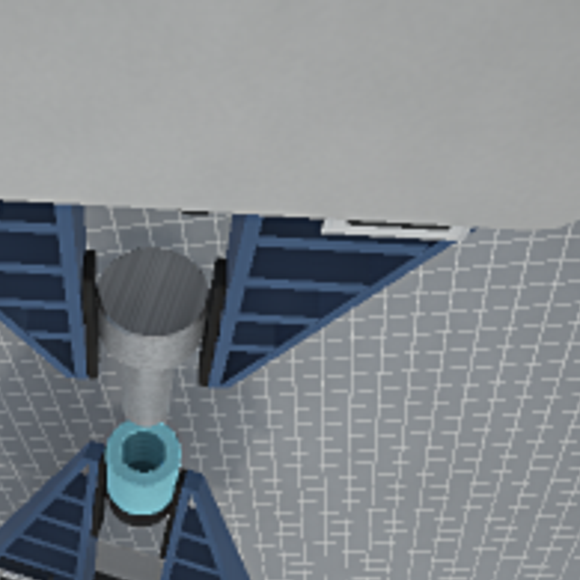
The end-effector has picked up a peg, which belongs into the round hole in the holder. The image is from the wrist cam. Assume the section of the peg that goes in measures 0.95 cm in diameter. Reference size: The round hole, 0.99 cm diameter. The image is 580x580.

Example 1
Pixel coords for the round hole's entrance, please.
(143, 450)
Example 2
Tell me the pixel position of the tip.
(145, 406)
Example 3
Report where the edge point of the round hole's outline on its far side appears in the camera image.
(144, 430)
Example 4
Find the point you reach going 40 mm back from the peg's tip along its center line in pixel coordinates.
(152, 297)
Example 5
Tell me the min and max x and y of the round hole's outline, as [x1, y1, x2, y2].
[121, 430, 165, 471]
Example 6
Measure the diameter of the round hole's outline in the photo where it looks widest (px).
45 px
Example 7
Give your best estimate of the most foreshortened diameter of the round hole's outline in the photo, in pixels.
41 px
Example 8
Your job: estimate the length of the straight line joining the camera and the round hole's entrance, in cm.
19.3 cm
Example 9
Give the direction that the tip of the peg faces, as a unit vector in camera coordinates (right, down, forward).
[0.00, 0.50, 0.87]
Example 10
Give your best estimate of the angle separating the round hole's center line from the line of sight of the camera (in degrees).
23 degrees
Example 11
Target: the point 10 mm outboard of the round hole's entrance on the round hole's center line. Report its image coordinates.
(144, 432)
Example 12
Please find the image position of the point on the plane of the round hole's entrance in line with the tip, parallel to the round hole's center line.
(143, 447)
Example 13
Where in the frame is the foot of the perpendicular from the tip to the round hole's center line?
(146, 410)
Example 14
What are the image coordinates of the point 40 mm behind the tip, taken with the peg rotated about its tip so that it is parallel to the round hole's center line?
(152, 297)
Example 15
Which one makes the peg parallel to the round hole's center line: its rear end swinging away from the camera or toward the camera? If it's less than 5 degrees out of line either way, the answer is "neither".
neither
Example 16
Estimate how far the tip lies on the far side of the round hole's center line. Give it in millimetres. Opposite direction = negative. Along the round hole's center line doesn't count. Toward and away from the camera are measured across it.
1
